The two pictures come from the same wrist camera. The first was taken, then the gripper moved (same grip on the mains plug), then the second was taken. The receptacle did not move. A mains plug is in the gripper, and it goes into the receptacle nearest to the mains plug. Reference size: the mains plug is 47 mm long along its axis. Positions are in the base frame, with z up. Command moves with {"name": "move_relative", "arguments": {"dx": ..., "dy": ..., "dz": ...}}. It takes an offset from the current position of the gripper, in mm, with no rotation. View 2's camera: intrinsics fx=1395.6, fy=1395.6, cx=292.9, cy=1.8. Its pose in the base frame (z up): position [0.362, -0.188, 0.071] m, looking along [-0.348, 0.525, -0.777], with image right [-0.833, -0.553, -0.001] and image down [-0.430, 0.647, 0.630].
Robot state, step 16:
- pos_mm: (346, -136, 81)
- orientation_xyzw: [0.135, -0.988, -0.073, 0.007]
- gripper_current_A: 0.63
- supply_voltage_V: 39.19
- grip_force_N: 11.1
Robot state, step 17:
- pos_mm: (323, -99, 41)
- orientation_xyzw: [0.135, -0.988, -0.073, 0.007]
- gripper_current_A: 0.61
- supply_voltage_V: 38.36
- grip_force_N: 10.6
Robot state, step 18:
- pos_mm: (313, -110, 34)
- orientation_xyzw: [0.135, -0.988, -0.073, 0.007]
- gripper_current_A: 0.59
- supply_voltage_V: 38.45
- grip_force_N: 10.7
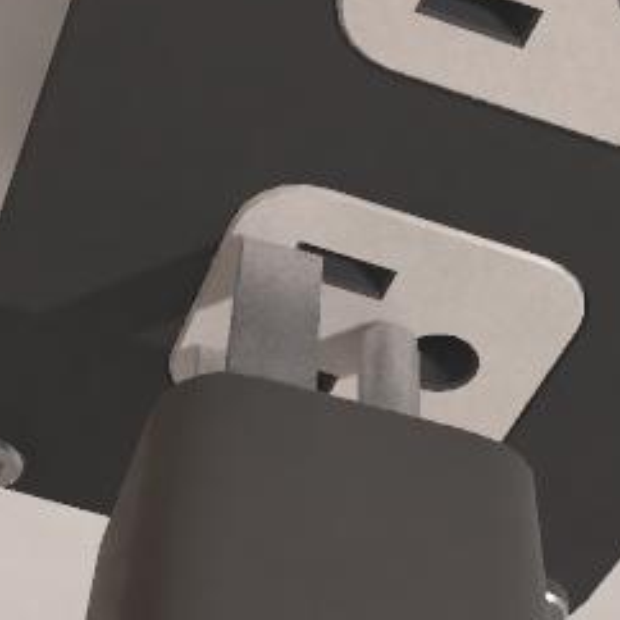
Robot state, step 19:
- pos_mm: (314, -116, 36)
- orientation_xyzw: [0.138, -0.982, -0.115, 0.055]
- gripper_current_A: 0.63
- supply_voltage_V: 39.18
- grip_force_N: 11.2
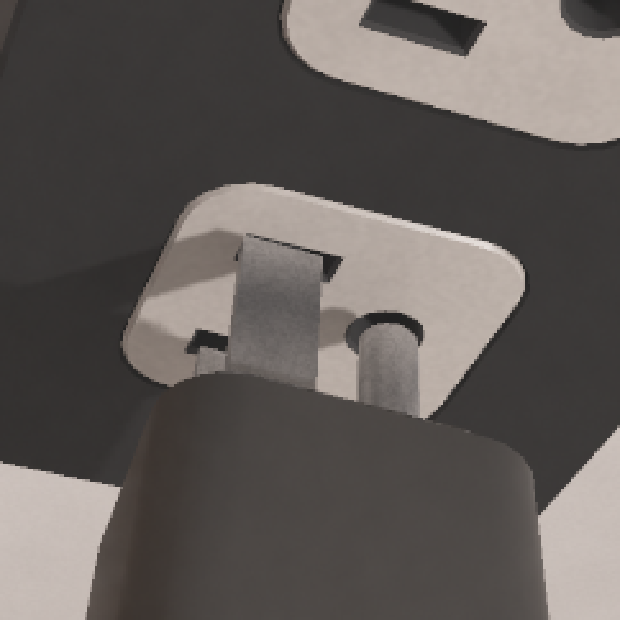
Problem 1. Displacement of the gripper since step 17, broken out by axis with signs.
(-9, -17, -5)
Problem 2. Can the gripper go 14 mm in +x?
{"name": "move_relative", "arguments": {"dx": 14, "dy": 0, "dz": 0}}
